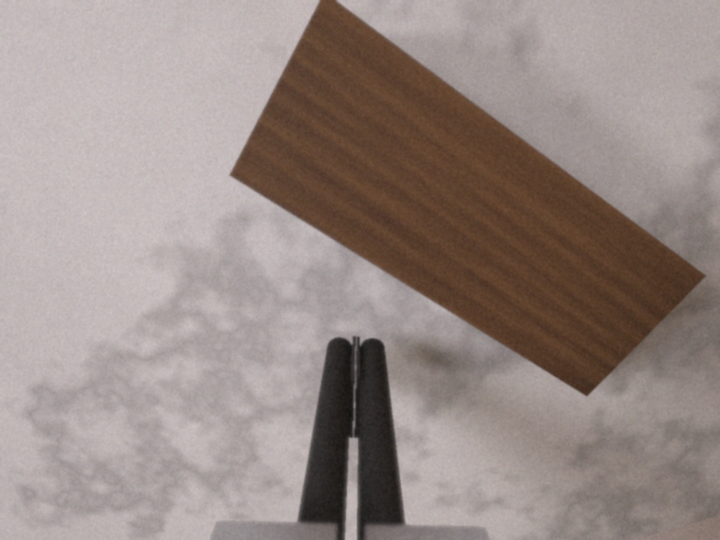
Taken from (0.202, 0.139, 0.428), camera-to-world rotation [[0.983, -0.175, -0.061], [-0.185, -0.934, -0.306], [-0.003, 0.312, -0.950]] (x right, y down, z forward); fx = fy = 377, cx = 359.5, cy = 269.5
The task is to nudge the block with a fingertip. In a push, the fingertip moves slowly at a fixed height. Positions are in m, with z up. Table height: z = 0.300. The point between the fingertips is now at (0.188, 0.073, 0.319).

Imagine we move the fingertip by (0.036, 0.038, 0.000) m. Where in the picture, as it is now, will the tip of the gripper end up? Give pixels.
(452, 234)

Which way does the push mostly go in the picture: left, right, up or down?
up

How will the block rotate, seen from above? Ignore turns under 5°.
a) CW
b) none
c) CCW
b
